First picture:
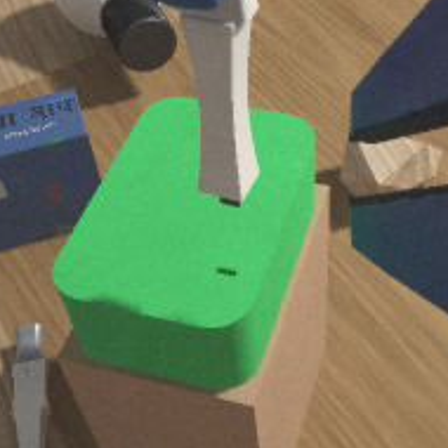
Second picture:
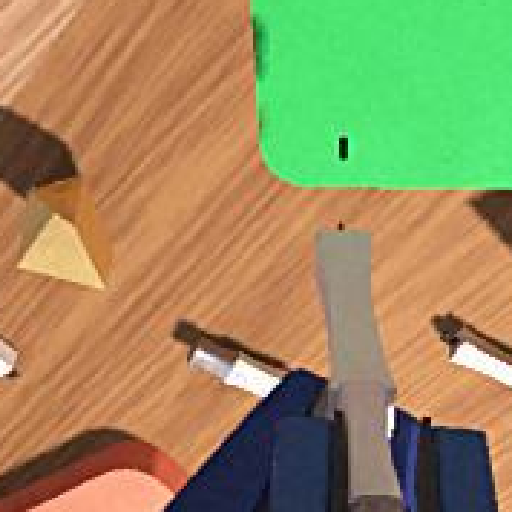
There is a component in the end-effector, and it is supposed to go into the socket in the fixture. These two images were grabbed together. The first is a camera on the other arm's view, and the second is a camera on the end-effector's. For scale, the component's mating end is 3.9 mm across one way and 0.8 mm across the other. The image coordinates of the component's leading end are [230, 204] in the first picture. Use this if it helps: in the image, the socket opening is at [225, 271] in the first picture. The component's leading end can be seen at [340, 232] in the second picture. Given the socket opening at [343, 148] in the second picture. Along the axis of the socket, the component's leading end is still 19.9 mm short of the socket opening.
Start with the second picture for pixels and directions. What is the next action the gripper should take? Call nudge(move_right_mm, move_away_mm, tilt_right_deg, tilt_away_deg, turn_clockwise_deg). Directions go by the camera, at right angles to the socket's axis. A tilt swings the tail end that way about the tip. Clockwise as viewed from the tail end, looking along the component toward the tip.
nudge(-0.1, -2.6, -5, 0, -4)
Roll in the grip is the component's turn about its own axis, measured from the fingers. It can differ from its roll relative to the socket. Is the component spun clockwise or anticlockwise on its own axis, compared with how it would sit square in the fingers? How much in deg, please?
Can't tell exactly from this view: somewhere between 25.0 deg clockwise and 5.0 deg anticlockwise. I'd look again from closer, or from another side.
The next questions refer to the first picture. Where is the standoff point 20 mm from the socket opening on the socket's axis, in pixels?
[216, 201]
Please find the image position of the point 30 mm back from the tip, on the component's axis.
[220, 53]
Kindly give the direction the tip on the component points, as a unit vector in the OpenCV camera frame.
[0.01, 0.69, 0.72]
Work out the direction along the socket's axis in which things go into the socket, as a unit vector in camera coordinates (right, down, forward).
[0.04, 0.63, 0.78]
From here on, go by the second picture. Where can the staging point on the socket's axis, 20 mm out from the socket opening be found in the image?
[340, 218]
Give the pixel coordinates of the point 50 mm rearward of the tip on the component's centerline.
[369, 497]
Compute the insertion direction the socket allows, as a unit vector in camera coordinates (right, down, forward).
[0.07, -0.59, 0.80]
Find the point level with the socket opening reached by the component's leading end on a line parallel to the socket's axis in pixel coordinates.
[343, 162]
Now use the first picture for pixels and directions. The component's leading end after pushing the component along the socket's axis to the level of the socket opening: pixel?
[238, 274]
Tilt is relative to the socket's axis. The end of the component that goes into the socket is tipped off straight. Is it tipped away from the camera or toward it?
toward
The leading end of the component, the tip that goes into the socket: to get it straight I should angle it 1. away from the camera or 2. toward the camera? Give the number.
1
